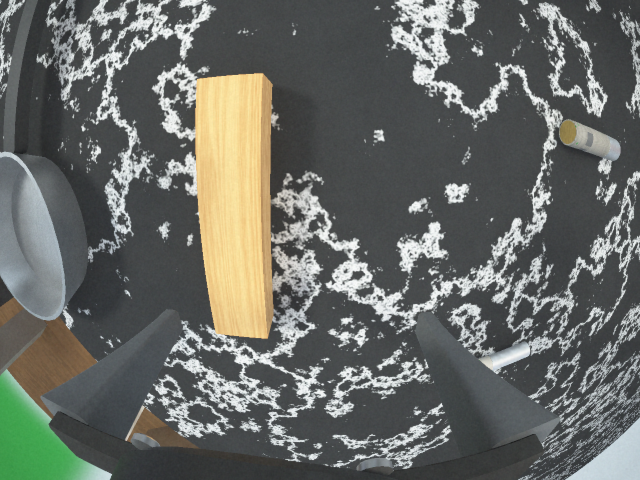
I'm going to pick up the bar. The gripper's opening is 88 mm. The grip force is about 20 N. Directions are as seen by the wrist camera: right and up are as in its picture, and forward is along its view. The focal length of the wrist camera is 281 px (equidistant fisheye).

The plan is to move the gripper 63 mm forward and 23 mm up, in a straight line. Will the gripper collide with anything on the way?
Yes.
